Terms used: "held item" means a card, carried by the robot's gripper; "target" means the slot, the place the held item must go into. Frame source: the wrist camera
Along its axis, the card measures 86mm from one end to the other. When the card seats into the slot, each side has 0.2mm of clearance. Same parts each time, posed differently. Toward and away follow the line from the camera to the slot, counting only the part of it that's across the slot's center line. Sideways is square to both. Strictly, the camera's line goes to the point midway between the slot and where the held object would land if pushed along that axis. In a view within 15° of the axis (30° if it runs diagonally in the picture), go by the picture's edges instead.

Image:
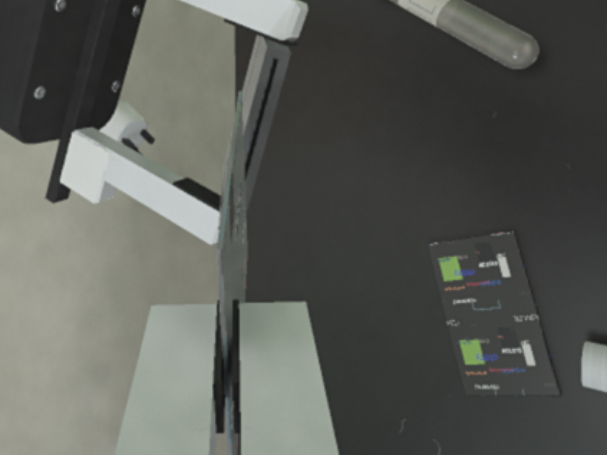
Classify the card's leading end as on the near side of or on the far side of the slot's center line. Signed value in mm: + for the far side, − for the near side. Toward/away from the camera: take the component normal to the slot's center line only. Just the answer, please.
8.8
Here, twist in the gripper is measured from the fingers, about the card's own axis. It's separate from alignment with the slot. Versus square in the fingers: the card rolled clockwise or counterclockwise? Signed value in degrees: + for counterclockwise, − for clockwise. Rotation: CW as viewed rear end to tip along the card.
0
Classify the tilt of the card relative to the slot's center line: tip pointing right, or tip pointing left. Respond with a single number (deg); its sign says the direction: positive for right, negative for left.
3
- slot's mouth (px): (253, 144)

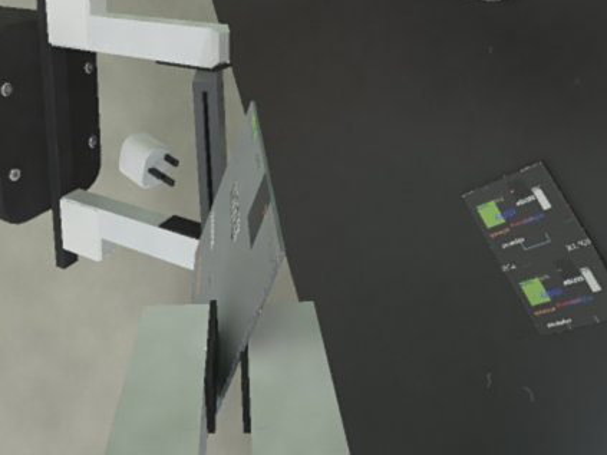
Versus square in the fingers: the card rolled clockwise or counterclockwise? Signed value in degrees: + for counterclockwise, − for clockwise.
-22
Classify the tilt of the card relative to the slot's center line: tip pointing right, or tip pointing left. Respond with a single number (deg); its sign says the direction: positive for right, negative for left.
-2
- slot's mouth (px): (209, 176)

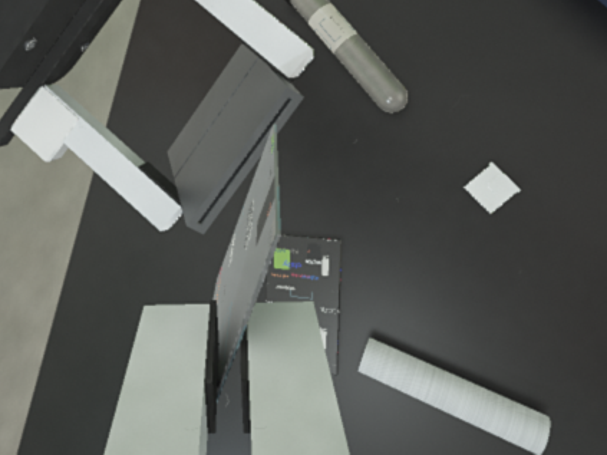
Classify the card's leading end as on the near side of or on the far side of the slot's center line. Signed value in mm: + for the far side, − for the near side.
1.3
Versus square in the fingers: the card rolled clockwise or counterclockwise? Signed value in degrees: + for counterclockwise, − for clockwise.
-21
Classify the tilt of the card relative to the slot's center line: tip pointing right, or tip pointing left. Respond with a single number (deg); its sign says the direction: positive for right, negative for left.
10
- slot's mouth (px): (243, 163)

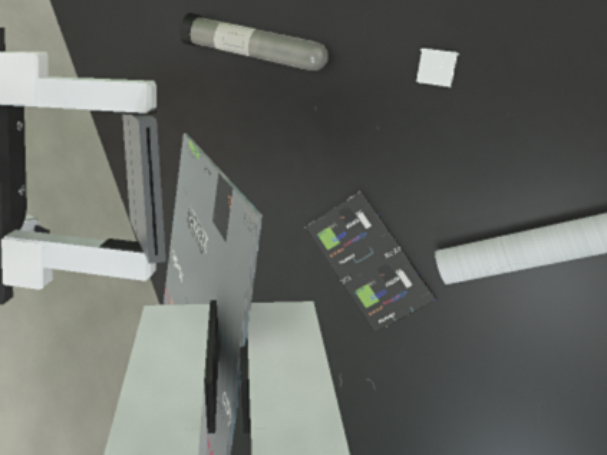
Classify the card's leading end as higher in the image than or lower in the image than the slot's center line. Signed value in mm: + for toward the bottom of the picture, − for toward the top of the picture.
-7.2
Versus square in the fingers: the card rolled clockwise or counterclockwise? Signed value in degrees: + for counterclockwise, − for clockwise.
-10
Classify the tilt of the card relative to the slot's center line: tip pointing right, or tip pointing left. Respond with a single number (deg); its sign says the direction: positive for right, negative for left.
4
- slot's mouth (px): (152, 192)

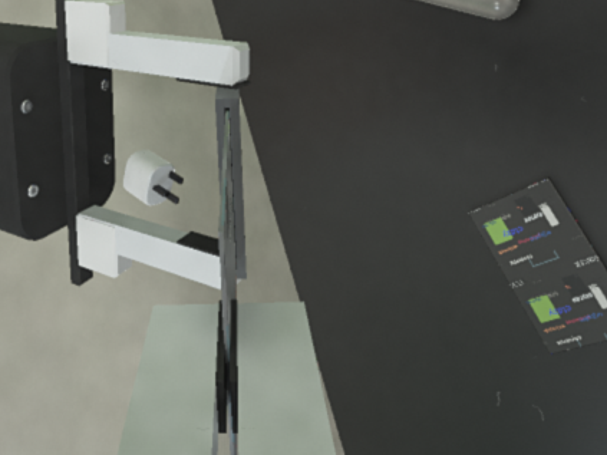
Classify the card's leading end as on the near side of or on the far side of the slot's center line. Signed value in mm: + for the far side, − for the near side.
0.0
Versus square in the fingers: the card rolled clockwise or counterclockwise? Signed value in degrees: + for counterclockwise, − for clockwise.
0
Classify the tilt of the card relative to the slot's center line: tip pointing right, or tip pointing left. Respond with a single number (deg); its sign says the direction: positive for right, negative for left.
0
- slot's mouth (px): (231, 192)

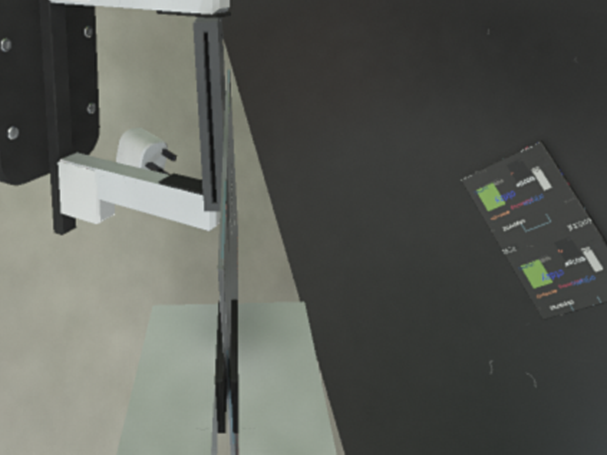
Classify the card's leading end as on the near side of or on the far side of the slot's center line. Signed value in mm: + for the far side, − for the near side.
8.1
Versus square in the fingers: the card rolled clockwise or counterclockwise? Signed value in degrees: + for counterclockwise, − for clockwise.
0
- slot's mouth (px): (210, 120)

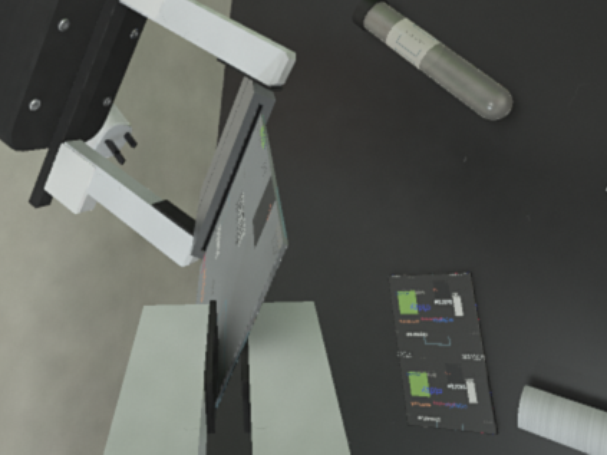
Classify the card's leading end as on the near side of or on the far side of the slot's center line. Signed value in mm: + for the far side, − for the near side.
0.0
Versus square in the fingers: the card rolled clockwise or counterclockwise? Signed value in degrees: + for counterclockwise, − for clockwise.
-23
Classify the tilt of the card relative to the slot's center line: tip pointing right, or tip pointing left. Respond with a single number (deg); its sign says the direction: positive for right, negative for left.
0
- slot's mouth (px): (231, 180)

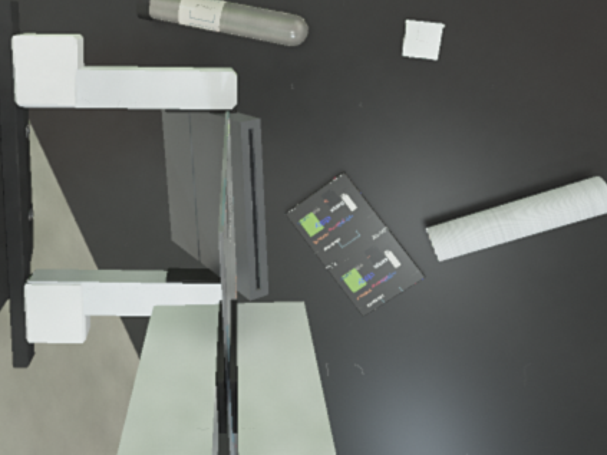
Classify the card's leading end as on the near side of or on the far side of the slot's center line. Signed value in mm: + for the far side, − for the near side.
-12.7
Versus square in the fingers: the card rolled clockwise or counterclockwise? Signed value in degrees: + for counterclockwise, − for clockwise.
0
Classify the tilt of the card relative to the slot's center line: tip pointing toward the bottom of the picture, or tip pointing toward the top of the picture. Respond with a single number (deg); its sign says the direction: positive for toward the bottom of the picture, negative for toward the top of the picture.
-19
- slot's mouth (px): (255, 211)
